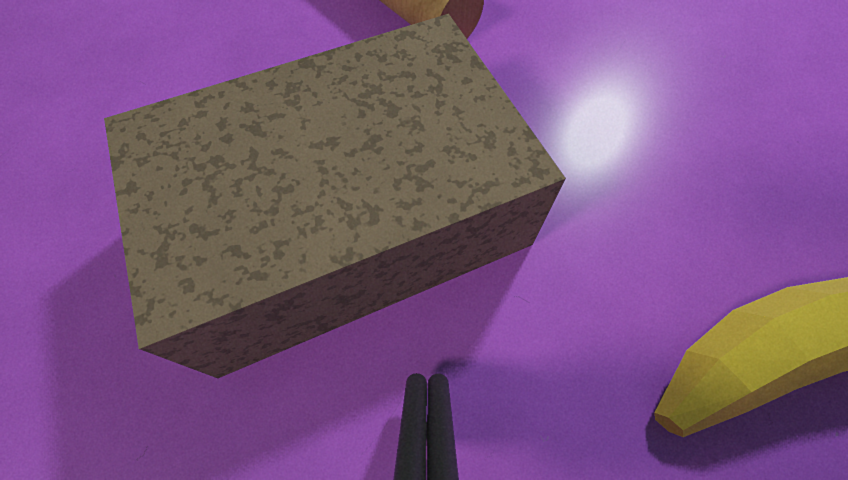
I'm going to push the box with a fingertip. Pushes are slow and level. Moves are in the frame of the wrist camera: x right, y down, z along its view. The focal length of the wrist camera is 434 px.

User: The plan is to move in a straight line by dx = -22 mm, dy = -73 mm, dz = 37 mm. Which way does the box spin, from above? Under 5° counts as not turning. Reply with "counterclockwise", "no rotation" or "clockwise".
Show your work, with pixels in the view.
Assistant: The push goes from (427, 405) to (373, 196).
In the view, it goes mostly up.
The center of mass is at (338, 187). Projected to the push's height, it's at (346, 211).
The push's line passes right of the center of mass.
Pushing up, right of the center of mass, turns it counterclockwise.
Answer: counterclockwise

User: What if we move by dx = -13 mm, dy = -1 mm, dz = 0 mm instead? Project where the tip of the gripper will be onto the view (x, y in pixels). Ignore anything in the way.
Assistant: (389, 401)

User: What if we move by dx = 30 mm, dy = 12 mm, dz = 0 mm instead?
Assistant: (517, 441)

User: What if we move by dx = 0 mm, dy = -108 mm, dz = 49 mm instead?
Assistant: (426, 121)
